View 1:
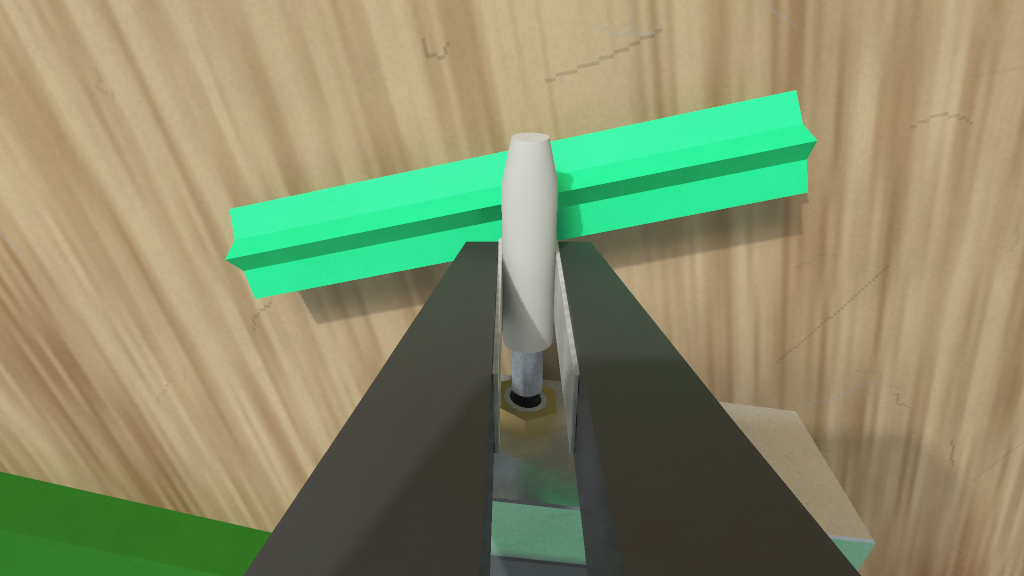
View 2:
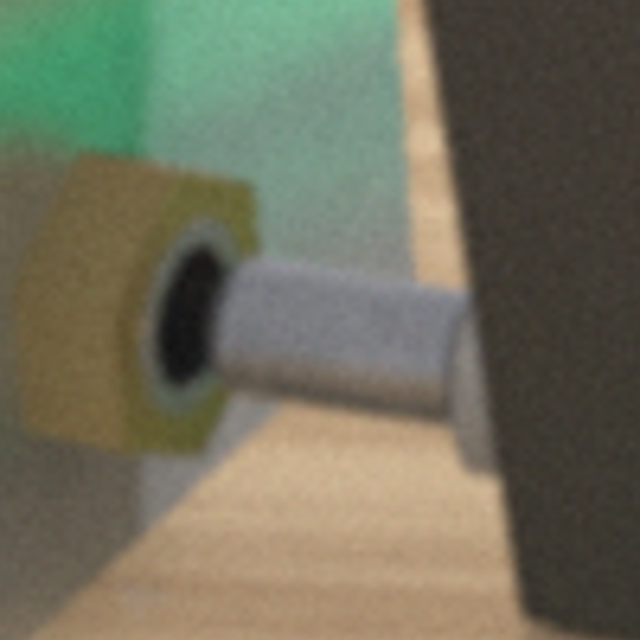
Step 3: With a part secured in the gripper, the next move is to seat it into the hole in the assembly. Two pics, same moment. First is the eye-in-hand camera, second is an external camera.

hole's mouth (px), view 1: [525, 397]
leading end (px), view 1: [526, 391]
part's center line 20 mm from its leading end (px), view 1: [528, 293]
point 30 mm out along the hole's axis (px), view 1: [556, 250]
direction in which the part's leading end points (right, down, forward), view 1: [0.00, 0.89, 0.46]
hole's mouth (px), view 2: [191, 316]
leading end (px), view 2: [224, 323]
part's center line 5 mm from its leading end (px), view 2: [343, 342]
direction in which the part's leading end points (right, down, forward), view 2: [-0.93, -0.10, 0.36]
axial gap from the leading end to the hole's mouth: 1.5 mm
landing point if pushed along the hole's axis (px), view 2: [191, 316]
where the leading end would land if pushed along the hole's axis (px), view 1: [525, 397]

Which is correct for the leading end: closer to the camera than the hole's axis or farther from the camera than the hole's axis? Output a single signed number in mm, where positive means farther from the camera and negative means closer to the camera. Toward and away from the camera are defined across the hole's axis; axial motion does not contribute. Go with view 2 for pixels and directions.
0.0

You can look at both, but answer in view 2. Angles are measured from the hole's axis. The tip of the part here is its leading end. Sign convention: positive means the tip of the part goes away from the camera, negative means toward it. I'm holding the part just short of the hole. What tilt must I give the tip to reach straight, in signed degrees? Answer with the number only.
8

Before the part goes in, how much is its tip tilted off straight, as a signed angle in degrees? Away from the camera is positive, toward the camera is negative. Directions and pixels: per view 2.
-8°

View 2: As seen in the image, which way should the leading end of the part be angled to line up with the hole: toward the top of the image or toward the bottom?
top

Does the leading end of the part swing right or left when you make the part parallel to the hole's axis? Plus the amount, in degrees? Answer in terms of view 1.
9° left
